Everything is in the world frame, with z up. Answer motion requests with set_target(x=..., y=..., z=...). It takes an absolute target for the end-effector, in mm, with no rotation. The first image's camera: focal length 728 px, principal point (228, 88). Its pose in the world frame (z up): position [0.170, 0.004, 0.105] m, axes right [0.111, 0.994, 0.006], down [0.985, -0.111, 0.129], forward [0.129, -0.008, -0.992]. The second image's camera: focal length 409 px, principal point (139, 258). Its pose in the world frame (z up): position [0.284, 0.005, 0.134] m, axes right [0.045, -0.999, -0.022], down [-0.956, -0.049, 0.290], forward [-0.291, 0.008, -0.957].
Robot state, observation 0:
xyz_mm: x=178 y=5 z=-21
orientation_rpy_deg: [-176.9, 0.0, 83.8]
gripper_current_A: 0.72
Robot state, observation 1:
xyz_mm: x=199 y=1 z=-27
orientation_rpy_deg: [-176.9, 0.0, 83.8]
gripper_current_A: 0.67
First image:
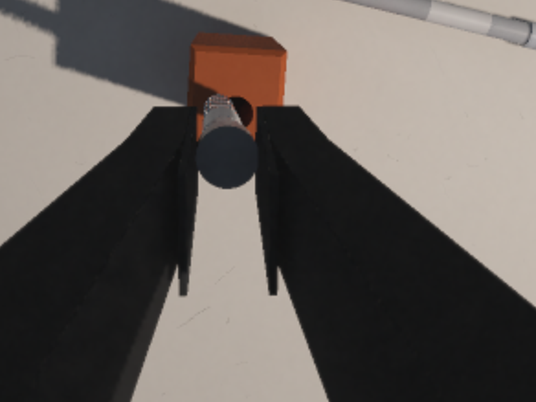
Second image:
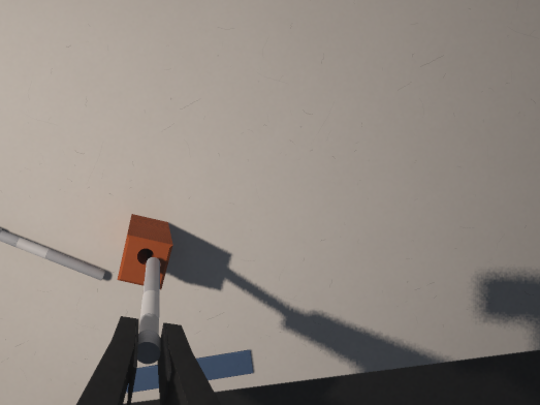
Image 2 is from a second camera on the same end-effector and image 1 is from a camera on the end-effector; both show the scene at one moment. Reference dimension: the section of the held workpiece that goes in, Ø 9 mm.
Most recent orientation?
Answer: [-176.9, 0.0, 83.8]
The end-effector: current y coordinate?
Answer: 1 mm
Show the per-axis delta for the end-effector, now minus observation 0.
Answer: x=21 y=-4 z=-6
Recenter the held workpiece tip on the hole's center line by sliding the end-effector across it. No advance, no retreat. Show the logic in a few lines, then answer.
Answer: Now at x=199 y=1 z=-27
Move by x=3 y=5 z=0
x: 199 + 3 = 202
y: 1 + 5 = 6
z: -27 + 0 = -27
Answer: set_target(x=202, y=6, z=-27)
